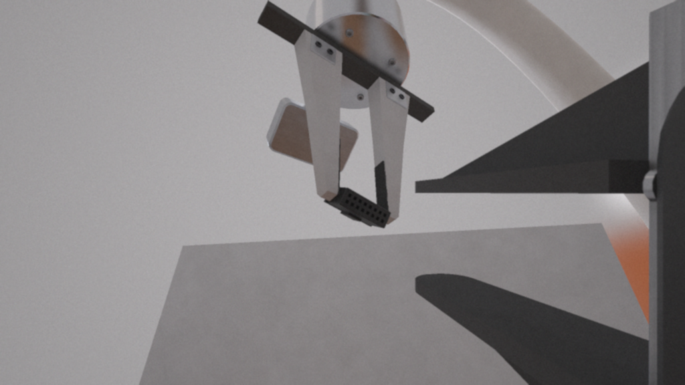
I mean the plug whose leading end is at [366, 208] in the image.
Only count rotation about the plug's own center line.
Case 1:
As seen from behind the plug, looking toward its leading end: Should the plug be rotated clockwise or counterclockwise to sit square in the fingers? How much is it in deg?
Clockwise, 5.7°
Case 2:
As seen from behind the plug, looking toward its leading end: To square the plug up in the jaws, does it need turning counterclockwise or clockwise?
Clockwise
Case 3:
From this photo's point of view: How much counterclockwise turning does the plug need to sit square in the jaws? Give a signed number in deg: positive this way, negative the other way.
5.7
